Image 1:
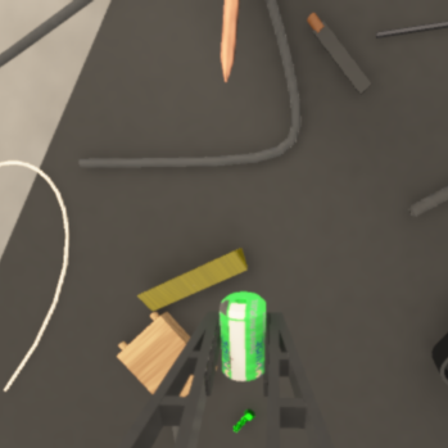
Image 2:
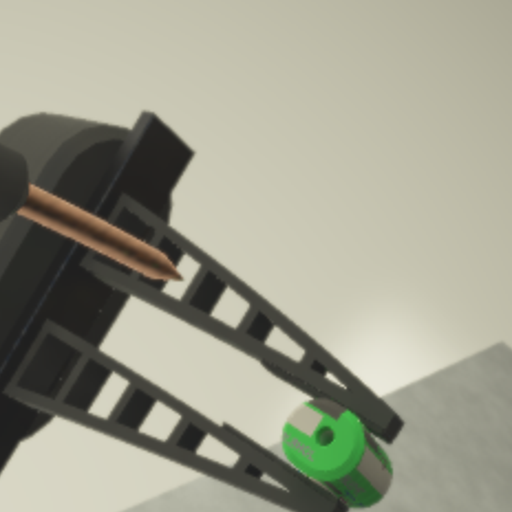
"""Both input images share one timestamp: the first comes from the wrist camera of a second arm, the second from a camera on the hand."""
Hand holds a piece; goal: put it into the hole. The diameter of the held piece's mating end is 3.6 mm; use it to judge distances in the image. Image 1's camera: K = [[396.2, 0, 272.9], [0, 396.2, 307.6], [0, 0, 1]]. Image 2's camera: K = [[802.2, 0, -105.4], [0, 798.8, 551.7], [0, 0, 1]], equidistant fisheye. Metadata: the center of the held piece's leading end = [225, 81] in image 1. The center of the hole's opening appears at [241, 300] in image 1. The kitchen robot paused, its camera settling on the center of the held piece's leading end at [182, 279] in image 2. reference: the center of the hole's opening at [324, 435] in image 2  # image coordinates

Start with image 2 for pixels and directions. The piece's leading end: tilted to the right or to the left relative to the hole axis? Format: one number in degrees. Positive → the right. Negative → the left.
10
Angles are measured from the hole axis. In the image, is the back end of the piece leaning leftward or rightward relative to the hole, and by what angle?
Leftward, 10°
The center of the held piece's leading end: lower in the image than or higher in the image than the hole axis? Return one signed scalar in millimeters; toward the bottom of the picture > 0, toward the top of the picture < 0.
-1.0
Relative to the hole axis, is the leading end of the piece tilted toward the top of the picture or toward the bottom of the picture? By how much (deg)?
up, 1 degree
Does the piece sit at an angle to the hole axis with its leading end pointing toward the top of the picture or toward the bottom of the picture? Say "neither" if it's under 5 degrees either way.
neither
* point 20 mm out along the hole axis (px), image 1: [239, 243]
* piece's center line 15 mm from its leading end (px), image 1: [231, 12]
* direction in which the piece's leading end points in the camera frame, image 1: [-0.15, 0.83, 0.54]
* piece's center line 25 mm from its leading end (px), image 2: [40, 206]
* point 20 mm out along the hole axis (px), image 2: [289, 401]
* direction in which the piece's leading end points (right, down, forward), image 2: [0.84, 0.12, 0.52]
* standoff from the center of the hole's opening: 64.1 mm
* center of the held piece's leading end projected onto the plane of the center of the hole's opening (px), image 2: [336, 427]
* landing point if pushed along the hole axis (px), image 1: [233, 298]
